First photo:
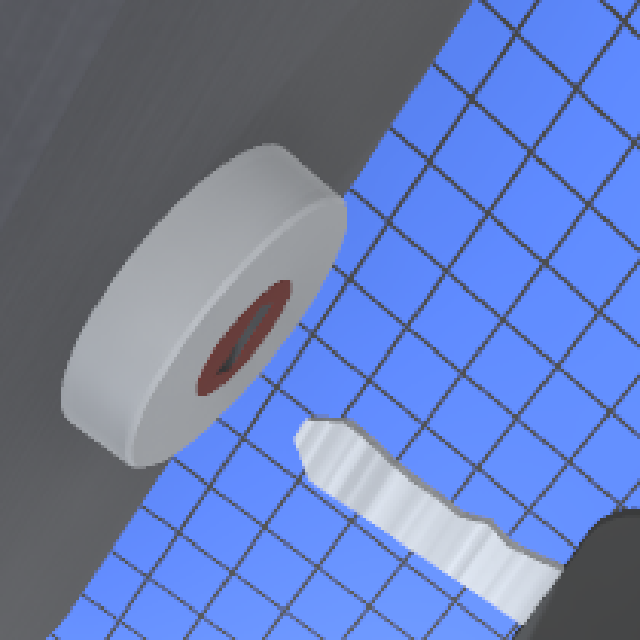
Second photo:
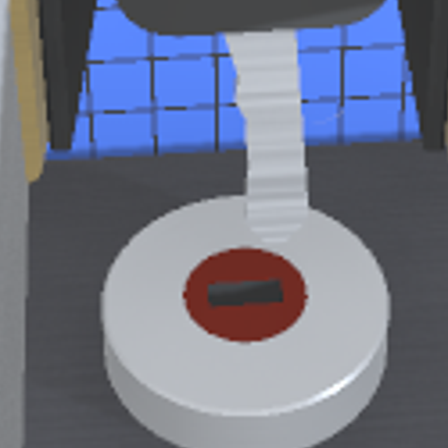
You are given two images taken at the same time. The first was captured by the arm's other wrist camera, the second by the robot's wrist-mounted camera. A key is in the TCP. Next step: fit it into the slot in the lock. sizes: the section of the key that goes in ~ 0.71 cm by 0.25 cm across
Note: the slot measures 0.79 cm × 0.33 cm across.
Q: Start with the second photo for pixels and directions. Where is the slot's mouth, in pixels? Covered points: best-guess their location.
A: [245, 293]

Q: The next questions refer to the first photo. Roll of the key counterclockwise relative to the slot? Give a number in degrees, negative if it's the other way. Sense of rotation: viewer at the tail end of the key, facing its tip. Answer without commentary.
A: -4.9

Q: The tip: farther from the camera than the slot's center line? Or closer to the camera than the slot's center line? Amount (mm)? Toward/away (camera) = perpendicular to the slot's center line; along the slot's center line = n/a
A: 0.9 mm farther

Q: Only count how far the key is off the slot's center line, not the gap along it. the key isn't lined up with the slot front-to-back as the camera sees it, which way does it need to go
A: forward, toward the camera

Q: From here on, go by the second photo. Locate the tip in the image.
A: [275, 234]

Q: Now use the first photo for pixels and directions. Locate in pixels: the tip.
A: [303, 427]

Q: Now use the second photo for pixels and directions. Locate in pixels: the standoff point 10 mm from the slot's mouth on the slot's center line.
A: [245, 222]

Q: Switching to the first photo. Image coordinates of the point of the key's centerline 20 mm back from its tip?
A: [484, 552]

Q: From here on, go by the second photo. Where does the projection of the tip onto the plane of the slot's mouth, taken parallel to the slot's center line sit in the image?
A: [274, 292]

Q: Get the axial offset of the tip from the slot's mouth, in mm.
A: 8.4

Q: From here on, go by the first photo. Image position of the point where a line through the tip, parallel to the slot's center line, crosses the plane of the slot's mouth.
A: [225, 365]

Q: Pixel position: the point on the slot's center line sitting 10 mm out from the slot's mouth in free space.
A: [336, 412]

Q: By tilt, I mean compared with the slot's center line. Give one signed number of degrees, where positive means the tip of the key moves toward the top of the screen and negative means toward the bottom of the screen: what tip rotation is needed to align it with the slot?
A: 4.0

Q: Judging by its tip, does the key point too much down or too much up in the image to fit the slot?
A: down

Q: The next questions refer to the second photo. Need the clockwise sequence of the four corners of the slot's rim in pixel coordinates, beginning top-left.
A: [207, 284], [280, 279], [284, 302], [209, 307]

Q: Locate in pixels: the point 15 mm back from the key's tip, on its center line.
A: [265, 120]

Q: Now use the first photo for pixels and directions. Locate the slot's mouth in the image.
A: [244, 338]
